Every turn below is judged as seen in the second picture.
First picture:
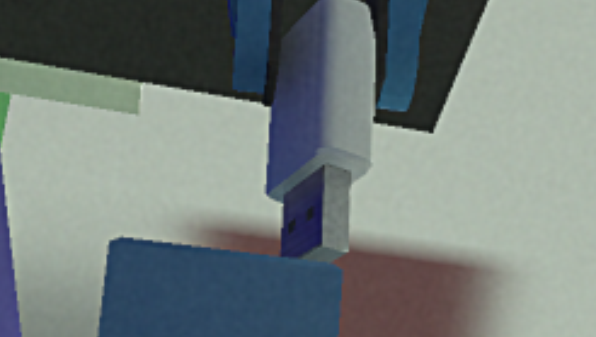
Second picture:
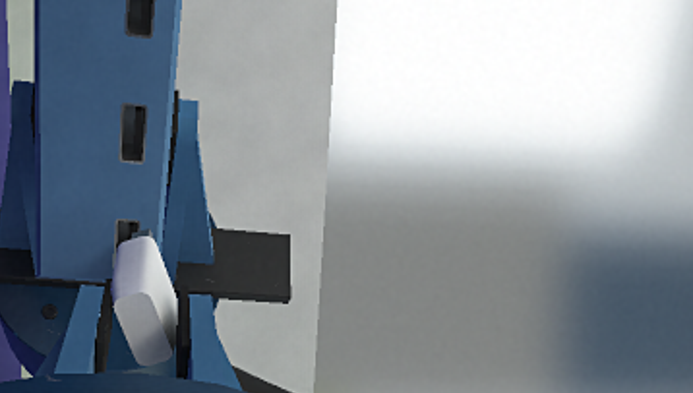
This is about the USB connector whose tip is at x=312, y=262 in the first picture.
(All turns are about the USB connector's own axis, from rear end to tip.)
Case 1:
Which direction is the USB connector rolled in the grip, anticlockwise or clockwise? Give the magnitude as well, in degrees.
23.5 deg anticlockwise
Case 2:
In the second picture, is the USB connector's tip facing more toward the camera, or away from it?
away
